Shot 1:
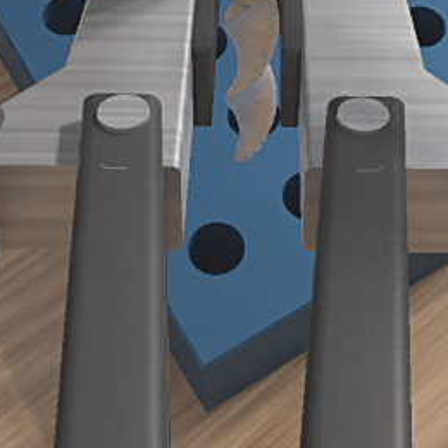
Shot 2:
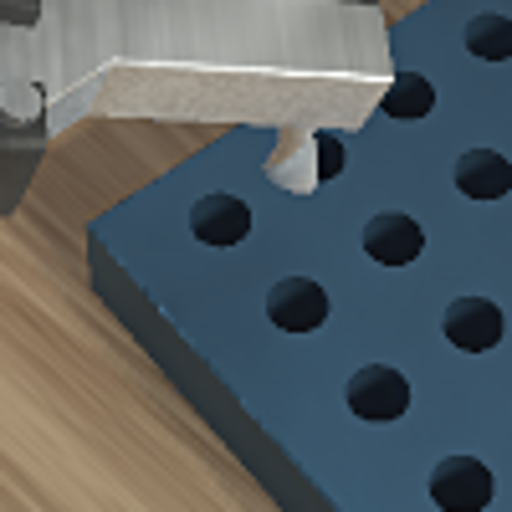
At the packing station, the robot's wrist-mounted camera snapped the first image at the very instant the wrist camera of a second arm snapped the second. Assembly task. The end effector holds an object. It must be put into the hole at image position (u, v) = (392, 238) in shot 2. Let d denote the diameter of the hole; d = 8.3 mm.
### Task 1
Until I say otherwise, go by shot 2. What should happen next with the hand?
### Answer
Shift the object 13.9 mm right and 3.0 mm farther from the camera. Then push it straight in.

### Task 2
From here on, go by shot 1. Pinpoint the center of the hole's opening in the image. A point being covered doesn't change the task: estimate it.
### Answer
[253, 115]

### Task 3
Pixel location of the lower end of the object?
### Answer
[250, 142]

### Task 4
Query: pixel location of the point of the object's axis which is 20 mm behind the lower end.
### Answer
[250, 63]

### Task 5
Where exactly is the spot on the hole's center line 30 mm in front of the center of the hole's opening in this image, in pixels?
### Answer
[254, 3]

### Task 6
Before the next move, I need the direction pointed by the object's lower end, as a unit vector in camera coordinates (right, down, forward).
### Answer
[-0.03, 0.62, 0.78]

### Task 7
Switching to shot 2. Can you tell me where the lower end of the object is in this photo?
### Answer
[289, 178]

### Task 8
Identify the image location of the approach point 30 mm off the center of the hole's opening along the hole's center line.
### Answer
[412, 112]

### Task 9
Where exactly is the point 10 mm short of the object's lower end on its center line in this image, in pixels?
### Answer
[292, 134]

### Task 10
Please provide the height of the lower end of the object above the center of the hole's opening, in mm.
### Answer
16.8

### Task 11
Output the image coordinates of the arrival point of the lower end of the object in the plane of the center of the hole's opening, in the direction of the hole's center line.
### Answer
[284, 246]

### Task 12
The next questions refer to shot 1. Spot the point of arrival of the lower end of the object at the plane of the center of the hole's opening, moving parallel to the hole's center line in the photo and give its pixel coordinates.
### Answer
[250, 198]
